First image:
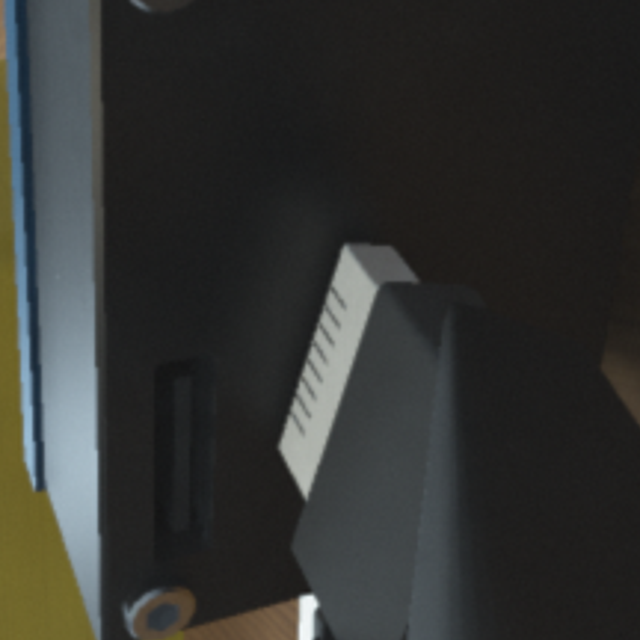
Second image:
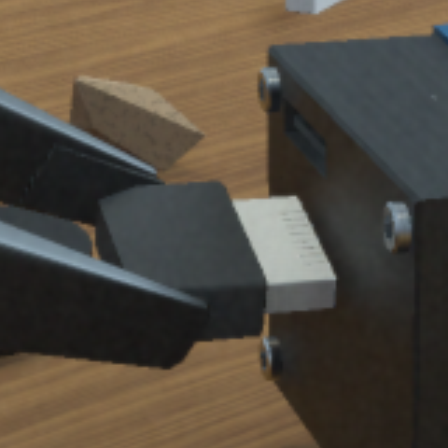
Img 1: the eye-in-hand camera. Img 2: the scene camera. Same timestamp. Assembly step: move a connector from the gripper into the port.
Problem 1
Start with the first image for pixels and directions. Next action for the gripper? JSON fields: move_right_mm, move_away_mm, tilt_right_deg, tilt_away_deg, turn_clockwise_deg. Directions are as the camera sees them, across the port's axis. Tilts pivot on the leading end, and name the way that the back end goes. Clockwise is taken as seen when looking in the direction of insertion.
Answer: {"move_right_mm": -17.2, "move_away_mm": 3.7, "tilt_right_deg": 1, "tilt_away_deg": 0, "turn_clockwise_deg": -14}

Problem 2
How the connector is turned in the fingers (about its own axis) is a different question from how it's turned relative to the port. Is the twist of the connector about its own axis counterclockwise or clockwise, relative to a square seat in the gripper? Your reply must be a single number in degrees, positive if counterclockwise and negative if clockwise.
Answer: 3
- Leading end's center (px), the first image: [334, 349]
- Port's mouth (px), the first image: [184, 461]
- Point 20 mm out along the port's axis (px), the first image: [254, 612]
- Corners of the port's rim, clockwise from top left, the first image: [154, 365], [217, 353], [211, 549], [153, 564]
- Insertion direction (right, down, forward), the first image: [-0.42, -0.42, 0.80]
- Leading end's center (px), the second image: [315, 251]
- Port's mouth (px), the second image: [304, 137]
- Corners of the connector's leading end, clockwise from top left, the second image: [297, 195], [338, 278], [335, 309], [294, 224]
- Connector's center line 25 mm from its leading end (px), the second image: [145, 264]
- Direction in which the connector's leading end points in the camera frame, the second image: [0.92, -0.07, 0.38]
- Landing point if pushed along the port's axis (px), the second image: [323, 250]
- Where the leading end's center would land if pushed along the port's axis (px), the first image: [329, 342]

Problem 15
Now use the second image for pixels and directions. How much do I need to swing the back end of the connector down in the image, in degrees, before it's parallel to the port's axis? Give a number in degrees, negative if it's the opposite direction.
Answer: 1
